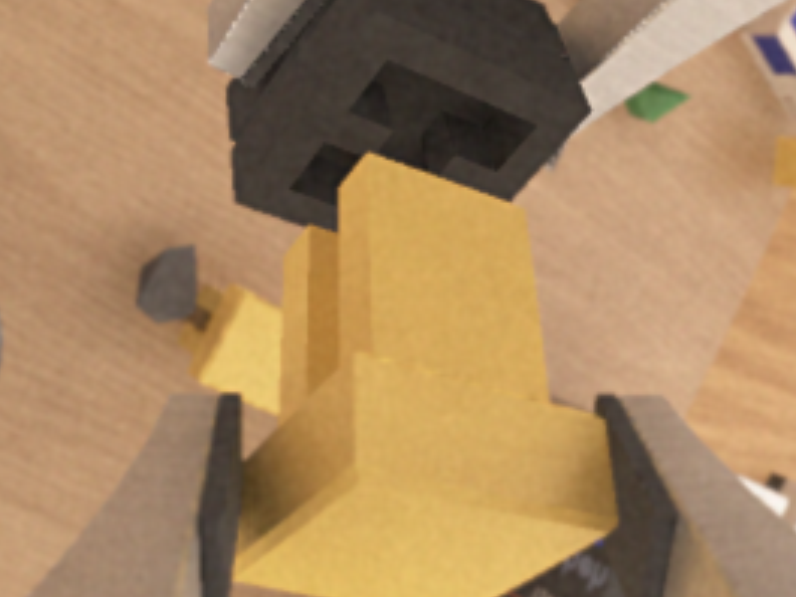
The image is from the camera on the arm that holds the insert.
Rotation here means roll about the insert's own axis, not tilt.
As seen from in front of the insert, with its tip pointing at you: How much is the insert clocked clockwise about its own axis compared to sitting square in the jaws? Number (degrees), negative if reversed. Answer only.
-26

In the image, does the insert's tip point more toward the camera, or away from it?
away

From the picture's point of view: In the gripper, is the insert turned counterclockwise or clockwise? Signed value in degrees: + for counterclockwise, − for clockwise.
-26
